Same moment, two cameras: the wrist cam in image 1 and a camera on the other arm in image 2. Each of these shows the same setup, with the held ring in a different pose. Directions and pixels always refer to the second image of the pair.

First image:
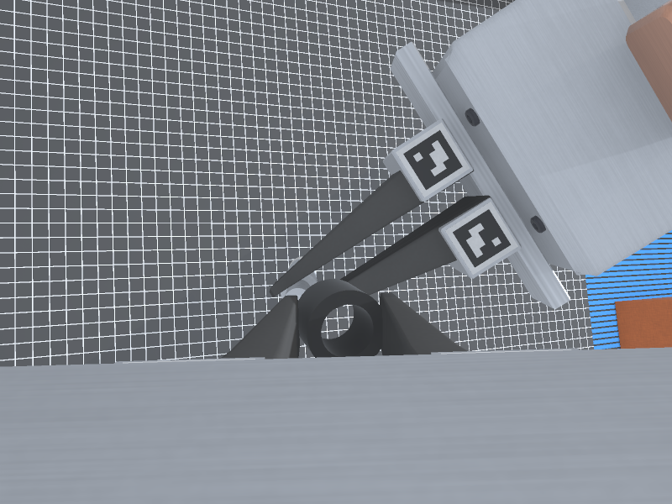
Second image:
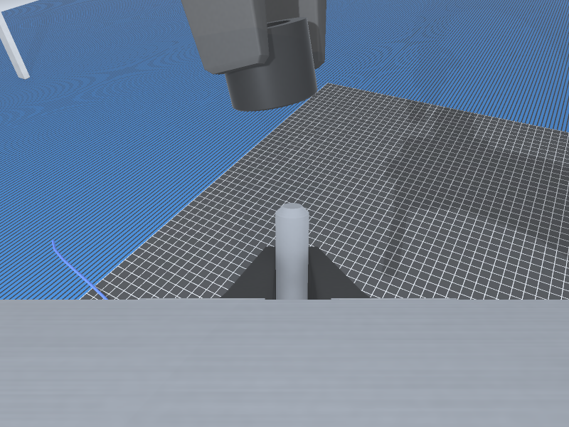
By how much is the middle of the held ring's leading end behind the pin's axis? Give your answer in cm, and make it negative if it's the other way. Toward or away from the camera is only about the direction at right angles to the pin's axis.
-0.74
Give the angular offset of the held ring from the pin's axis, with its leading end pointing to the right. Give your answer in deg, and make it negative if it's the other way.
11
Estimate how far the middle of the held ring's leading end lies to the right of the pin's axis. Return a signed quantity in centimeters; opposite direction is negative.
-0.38

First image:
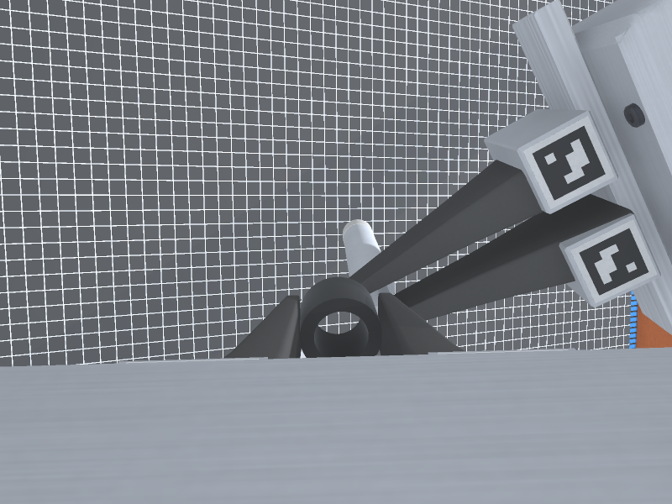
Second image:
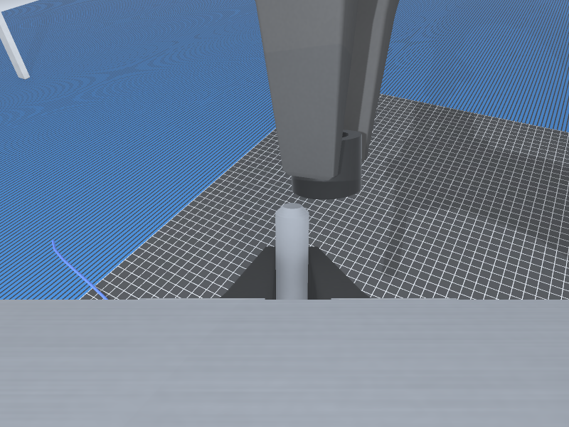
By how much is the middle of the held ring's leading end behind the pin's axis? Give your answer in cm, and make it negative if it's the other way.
0.83
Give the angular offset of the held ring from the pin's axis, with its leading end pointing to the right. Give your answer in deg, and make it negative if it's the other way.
3
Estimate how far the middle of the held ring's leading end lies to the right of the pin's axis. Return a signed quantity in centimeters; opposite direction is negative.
0.83
